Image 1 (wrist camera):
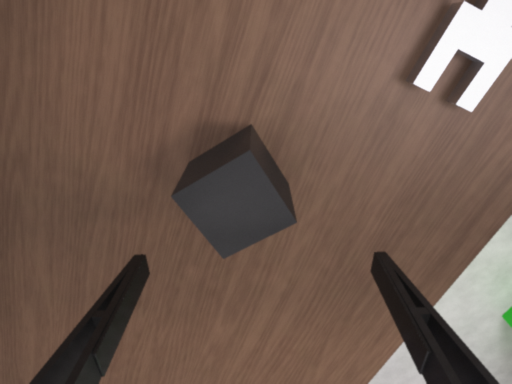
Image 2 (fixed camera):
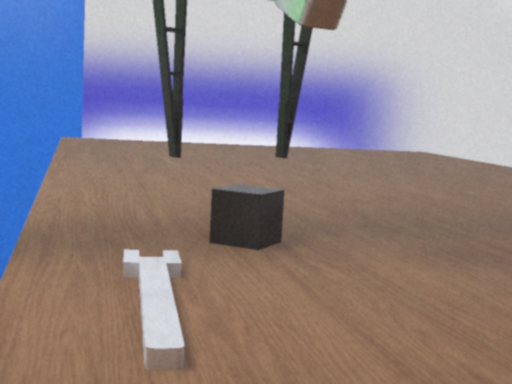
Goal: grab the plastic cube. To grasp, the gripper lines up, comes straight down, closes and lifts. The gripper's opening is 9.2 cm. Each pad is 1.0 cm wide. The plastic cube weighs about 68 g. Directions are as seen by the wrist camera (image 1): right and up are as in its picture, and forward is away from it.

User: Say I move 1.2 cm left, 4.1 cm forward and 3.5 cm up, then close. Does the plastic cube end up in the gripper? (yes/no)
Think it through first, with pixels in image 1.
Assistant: Open fingertips: (152, 182) and (321, 179)
Their height above the table: 1.4 cm
Way in: clear.
The fingers overlap it by 2.9 cm from their tips.
Width at the pads: 5.4 cm
Once gripped, the pads press on it about 20° from head-on.
Weight: about 68 g
Center of mass: (237, 189), 0.3 cm horizontally from the middle of where it's gripped
The pads can hold that.
Answer: yes
